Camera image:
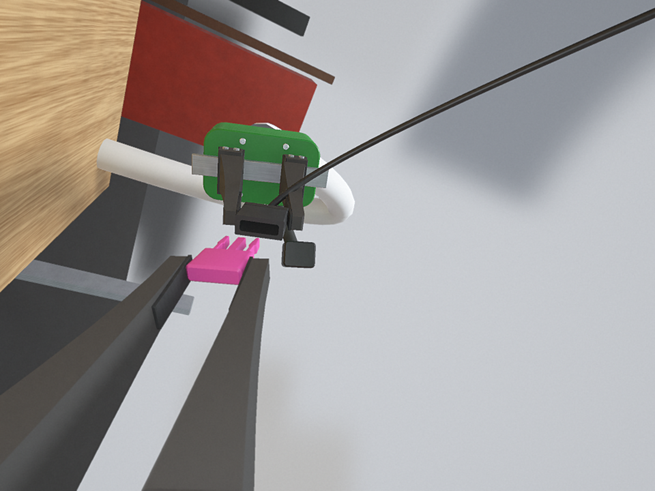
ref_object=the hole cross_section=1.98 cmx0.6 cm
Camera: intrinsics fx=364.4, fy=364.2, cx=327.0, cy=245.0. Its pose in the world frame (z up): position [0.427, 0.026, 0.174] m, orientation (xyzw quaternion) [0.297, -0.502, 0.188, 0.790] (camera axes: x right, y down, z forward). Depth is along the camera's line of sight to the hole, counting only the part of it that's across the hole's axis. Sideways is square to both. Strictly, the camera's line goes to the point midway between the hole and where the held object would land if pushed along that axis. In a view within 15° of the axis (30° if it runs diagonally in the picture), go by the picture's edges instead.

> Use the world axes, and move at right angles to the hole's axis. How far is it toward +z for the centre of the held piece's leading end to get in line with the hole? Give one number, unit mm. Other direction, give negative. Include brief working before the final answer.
Move to the right ≈ 4.1 mm, along [-0.04, 0.21, 0.98]
Move further from the camera ≈ -4.3 mm, along [-0.92, 0.38, -0.12]
z: 4.1 × 0.98 + -4.3 × -0.12 = 4.5 mm
Answer: 4.5
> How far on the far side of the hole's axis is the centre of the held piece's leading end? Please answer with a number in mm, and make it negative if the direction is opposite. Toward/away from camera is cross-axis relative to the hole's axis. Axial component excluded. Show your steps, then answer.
Tip at [242, 241], hole at [259, 227]
Gap along the axis ≈ 13.7 mm
Pushed straight in, it lands at [248, 231]
Its miss has a component of 7.8 px further from the camera
Scale that way ≈ 1.81 px/mm
Offset = 7.8 / 1.81 = 4.3 mm
Answer: 4.3
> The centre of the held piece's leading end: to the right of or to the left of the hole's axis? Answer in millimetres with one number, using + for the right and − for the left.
-4.1
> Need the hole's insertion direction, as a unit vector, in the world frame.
[-0.40, -0.90, 0.18]
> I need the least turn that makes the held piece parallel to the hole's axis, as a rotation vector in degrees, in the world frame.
[5, -3, -3]
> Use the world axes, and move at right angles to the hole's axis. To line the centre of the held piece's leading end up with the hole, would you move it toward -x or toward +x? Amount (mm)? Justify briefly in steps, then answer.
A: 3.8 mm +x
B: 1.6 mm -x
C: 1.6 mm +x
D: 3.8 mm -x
Move to the right ≈ 4.1 mm, along [-0.04, 0.21, 0.98]
Move further from the camera ≈ -4.3 mm, along [-0.92, 0.38, -0.12]
x: 4.1 × -0.04 + -4.3 × -0.92 = 3.8 mm
Answer: A
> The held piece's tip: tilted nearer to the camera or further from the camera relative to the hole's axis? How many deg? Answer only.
3° nearer
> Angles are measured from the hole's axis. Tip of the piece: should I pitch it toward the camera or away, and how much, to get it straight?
Away, 3°
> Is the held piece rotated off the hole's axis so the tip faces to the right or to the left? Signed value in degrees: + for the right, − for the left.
6
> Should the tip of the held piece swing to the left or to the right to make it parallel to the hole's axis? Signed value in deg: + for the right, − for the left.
-6
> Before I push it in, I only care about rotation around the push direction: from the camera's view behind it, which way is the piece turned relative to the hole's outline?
Counterclockwise
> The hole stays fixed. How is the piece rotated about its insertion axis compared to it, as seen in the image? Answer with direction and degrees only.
counterclockwise 7 degrees
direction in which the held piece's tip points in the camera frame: [0.11, -0.39, 0.91]
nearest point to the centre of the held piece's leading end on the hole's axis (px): [254, 238]
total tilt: 6°
